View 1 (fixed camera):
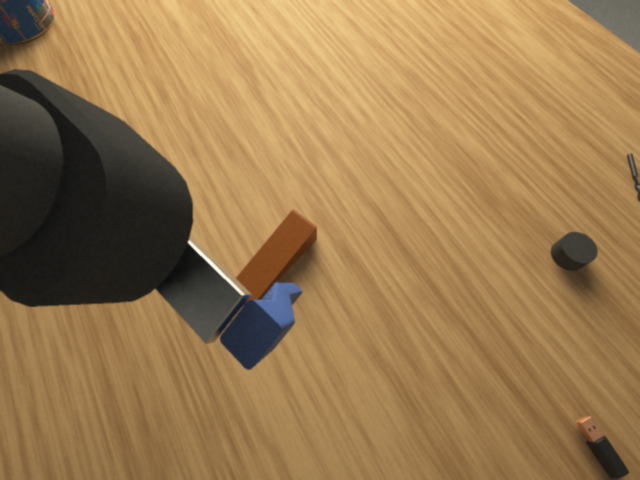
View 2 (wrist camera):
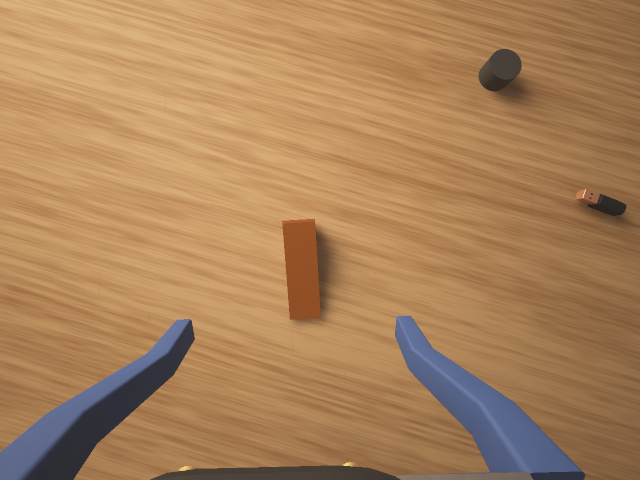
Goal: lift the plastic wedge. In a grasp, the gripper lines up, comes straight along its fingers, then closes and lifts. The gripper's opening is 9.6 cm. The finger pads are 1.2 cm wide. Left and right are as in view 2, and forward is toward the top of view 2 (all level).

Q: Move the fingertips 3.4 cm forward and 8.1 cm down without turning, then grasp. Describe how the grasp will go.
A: It's held firmly, and lifts cleanly.

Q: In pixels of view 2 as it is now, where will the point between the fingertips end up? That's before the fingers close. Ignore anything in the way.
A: (303, 259)

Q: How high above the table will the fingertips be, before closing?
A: 0.6 cm
